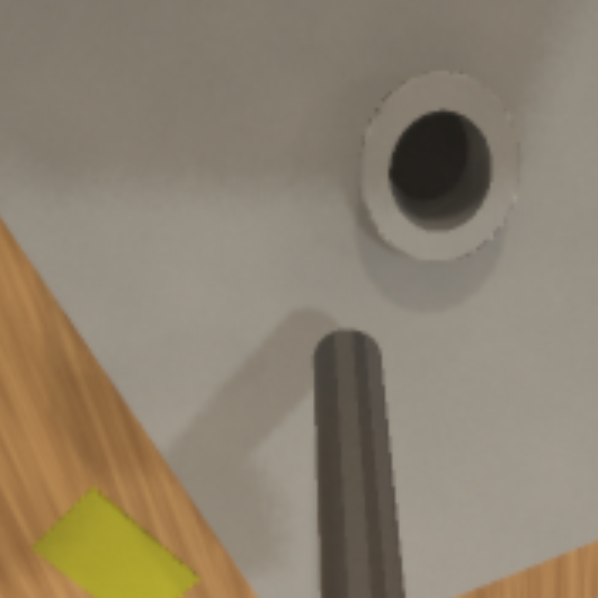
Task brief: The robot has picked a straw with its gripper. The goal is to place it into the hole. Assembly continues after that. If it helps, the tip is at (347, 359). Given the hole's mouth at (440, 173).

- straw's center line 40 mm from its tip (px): (362, 590)

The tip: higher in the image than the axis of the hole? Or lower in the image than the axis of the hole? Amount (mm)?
lower, 21.4 mm

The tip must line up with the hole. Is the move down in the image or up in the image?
up
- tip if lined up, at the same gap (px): (443, 178)

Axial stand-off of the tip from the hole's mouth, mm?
Unclear from nearly end-on: roughly 0 to 7 mm. A look from the side would settle it.
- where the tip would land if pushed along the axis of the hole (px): (348, 348)

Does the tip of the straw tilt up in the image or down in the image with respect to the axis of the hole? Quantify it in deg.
up, 21.2°

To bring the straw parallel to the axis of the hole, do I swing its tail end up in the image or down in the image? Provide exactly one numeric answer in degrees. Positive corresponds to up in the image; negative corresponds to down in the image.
21.2

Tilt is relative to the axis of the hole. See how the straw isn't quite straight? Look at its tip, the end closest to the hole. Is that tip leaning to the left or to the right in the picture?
Left

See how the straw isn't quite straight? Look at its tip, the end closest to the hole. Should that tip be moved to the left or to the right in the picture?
Right
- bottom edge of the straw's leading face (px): (347, 387)
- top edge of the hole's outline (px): (443, 110)
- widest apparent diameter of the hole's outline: 122 px
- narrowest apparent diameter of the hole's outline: 102 px
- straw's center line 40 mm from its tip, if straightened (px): (340, 481)
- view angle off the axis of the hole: 7.2°
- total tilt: 21.4°
